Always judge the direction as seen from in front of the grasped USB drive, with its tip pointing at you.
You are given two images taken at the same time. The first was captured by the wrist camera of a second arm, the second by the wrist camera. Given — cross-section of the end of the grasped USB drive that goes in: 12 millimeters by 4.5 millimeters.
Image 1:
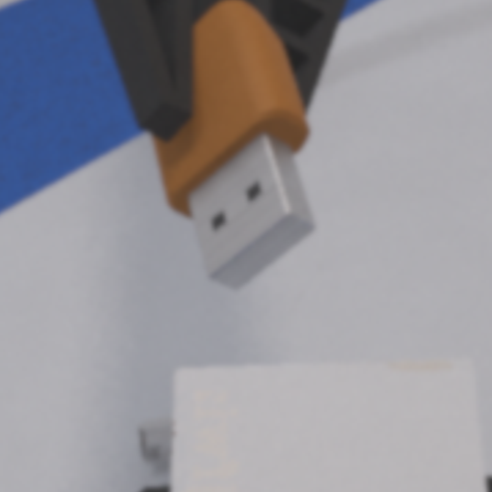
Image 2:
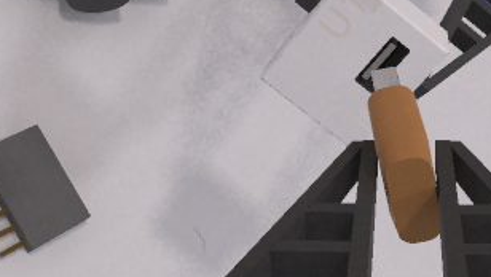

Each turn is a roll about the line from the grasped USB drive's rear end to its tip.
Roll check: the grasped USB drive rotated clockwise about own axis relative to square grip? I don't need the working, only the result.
yes
